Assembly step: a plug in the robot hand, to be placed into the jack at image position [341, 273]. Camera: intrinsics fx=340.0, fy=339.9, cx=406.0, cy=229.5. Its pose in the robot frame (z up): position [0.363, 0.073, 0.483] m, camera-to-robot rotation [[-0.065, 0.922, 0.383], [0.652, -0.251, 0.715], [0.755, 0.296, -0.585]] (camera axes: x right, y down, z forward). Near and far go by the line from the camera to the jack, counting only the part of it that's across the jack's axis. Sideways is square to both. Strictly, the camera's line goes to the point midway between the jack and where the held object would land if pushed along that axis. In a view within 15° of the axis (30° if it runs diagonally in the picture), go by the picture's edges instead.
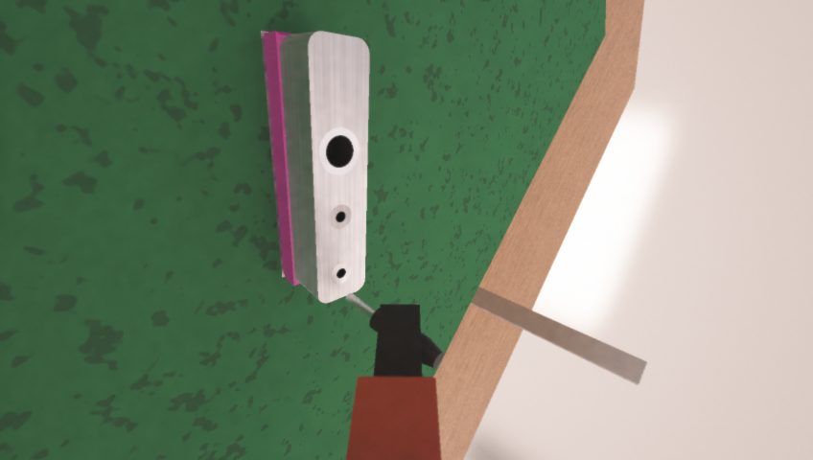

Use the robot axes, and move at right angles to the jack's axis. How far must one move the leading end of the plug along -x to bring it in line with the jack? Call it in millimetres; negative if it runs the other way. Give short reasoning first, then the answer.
Move toward the bottom of the picture ≈ -5.9 mm, along [0.66, -0.75, -0.08]
Move to the far side ≈ -8.0 mm, along [0.75, 0.66, 0.07]
x: -5.9 × 0.66 + -8.0 × 0.75 = -9.9 mm
Final answer: 9.9
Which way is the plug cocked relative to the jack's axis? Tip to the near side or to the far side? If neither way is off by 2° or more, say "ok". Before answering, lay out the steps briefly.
If it were straight, the plug would be seen about 46° from end-on
It's seen about 55° from end-on
Its rear end leans 55 - 46 = 9° to the far side, so its tip points to the near side
Final answer: Near side
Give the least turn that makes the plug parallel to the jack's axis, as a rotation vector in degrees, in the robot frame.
[7, -5, -1]
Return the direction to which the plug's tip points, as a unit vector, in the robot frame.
[-0.08, -0.02, -1.00]
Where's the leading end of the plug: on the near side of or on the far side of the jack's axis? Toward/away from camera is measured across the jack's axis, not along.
Far side
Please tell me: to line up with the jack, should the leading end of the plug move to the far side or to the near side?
Near side
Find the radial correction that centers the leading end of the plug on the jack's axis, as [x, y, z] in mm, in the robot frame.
[-9.9, -0.9, -0.1]
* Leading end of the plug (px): [348, 296]
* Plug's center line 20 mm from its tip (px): [381, 320]
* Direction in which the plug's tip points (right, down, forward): [-0.76, -0.37, 0.54]
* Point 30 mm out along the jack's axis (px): [386, 306]
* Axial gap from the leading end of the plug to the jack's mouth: 3.9 mm
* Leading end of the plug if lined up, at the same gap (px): [346, 277]
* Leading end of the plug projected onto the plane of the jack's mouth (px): [343, 292]
